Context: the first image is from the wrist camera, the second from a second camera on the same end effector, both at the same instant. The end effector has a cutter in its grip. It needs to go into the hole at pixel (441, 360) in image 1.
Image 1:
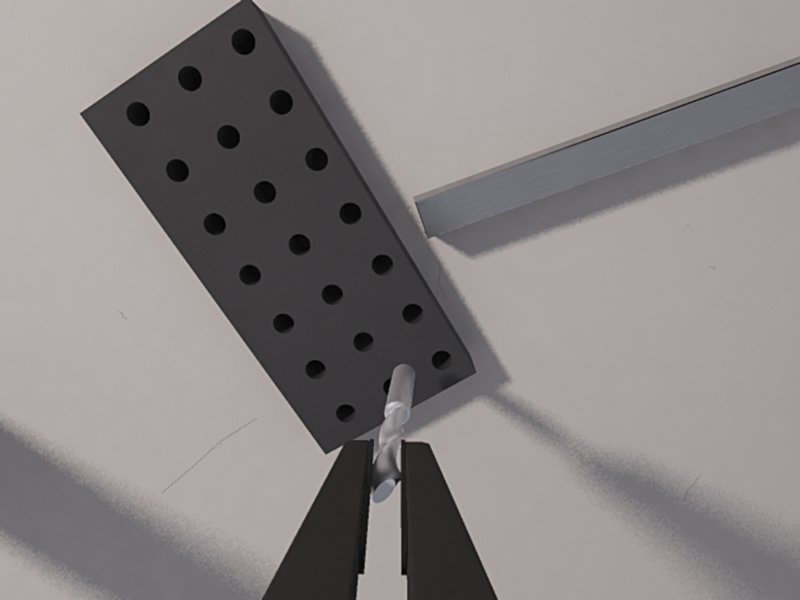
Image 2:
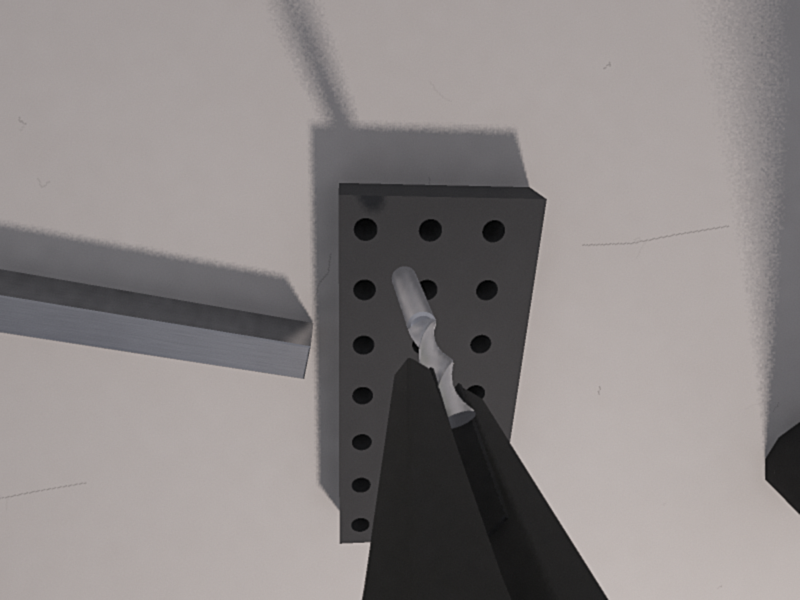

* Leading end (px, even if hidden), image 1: (404, 373)
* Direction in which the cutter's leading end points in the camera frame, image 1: [0.07, -0.26, 0.96]
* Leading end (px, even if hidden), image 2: (403, 276)
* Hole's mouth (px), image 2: (365, 229)
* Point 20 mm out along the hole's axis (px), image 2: (367, 246)
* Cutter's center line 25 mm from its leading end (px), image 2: (416, 310)
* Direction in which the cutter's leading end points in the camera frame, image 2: [-0.15, -0.45, 0.88]
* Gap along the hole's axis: 20 mm
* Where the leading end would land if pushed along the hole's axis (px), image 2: (398, 257)
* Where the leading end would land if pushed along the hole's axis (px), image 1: (403, 354)
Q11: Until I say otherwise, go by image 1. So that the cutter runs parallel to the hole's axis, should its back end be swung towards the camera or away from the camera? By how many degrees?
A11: 1° away
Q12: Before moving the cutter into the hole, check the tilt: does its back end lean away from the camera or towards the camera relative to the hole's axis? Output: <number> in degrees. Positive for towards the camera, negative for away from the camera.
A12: 1
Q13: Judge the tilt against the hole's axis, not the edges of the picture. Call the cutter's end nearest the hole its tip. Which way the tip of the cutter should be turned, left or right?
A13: It should be turned to the left.
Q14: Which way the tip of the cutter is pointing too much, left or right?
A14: It points too much to the right.
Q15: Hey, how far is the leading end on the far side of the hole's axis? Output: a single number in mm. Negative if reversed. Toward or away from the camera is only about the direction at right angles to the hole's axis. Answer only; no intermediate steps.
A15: -5
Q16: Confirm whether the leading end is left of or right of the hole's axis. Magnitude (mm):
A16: 16 mm left
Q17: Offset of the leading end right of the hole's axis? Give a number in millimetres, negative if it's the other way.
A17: -16
